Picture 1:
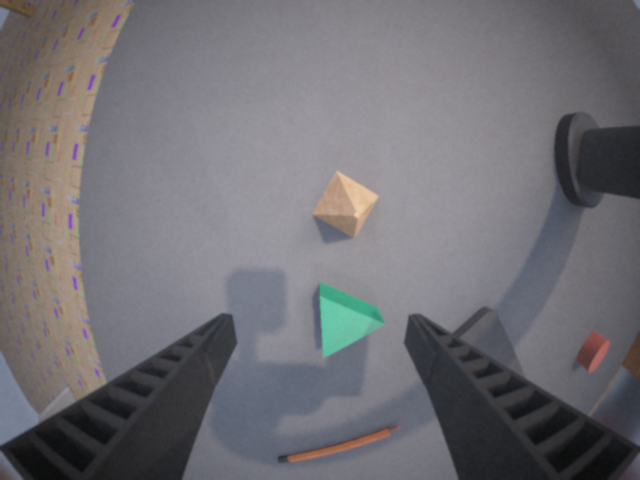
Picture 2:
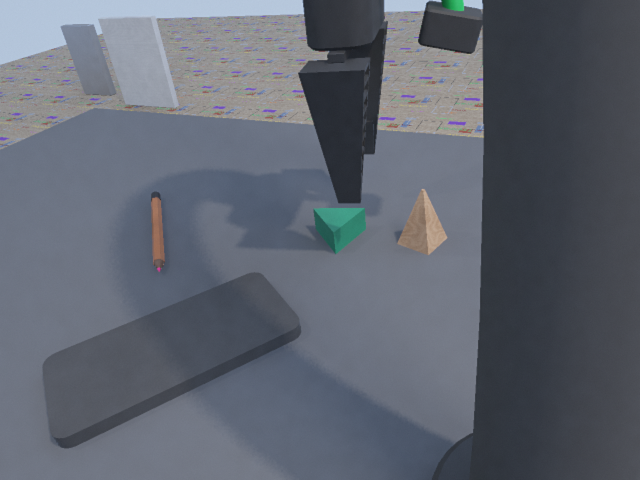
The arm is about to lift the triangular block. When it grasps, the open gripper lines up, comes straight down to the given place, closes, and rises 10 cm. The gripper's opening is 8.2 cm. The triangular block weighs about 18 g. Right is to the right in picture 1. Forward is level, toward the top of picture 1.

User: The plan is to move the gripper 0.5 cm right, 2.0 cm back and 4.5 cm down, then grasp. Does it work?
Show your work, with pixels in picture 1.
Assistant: Open fingertips: (266, 317) and (388, 317)
Their height above the table: 0.8 cm
Way in: clear.
The fingers overlap it by 1.4 cm from their tips.
Width at the pads: 3.9 cm
Once gripped, the pads press on it head-on.
Weight: about 18 g
Center of mass: (341, 319), 0.6 cm horizontally from the middle of where it's gripped
The pads can hold that.
Answer: Yes
